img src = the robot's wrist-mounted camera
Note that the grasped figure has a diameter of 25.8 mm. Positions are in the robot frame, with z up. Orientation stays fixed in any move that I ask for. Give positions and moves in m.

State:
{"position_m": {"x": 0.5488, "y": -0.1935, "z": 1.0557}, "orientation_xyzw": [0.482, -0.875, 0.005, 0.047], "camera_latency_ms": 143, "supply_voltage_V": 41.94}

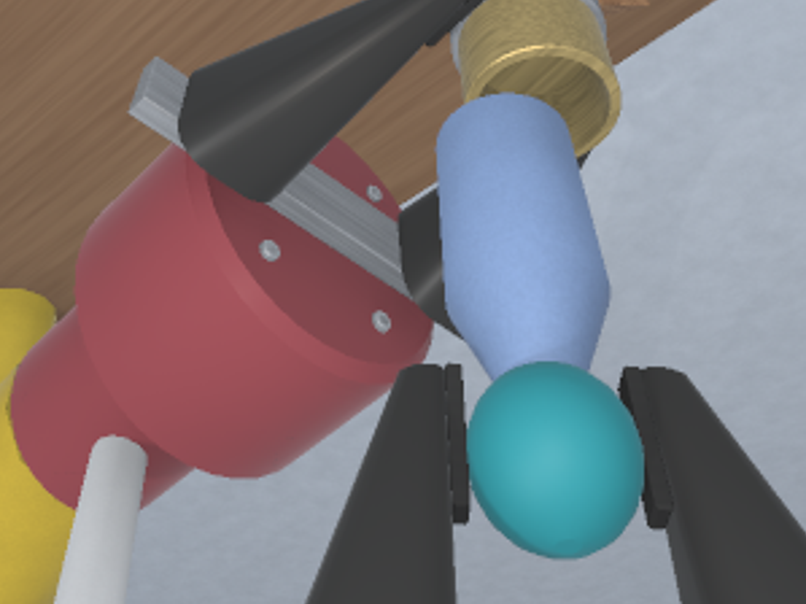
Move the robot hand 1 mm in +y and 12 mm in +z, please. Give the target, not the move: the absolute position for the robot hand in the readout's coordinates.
{"x": 0.5488, "y": -0.1925, "z": 1.0677}
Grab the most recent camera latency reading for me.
143 ms
